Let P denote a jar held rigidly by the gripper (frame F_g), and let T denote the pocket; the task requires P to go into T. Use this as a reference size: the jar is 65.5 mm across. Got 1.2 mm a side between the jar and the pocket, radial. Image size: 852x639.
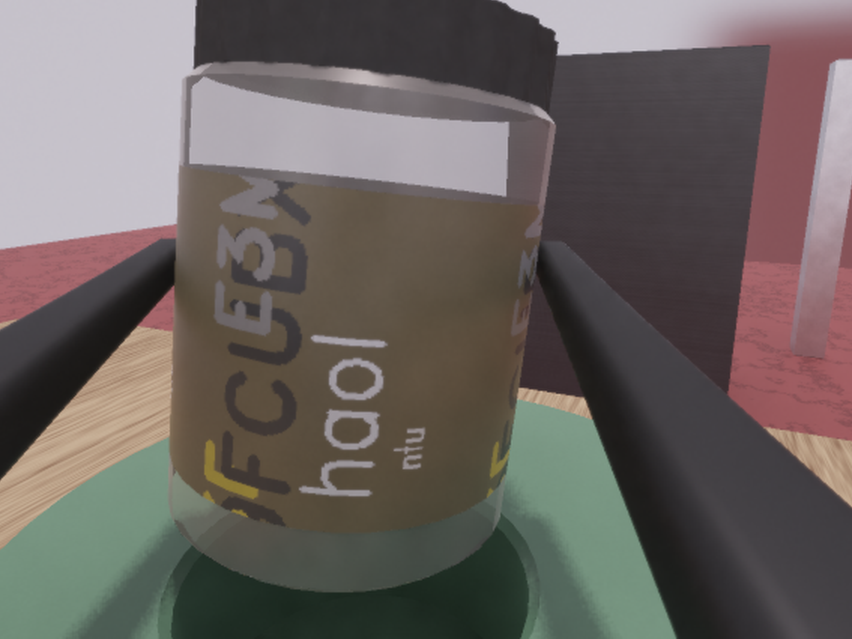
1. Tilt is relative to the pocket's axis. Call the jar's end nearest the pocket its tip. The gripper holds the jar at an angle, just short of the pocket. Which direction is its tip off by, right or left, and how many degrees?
Left, 6.1 degrees
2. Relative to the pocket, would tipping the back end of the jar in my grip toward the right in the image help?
No
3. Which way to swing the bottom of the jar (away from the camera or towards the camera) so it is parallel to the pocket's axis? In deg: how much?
Away, 1.2 degrees
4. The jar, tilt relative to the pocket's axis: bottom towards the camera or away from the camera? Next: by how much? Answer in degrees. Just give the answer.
Towards, 1.2 degrees
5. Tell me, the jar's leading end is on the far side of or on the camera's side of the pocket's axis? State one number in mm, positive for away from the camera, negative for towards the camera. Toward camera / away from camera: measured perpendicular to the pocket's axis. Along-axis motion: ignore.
+7.9
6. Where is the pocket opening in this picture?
[356, 568]
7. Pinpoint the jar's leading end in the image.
[341, 487]
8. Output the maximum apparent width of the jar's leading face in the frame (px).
310 px
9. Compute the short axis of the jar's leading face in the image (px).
168 px
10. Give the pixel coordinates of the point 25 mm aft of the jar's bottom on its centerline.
[352, 371]
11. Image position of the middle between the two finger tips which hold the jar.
[364, 251]
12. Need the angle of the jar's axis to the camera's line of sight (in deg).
59.9 degrees
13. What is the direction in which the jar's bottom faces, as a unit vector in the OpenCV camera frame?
[-0.11, 0.98, 0.18]
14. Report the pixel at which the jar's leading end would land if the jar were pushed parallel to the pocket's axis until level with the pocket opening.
[343, 543]
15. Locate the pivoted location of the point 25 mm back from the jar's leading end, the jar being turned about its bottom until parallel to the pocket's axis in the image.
[338, 372]
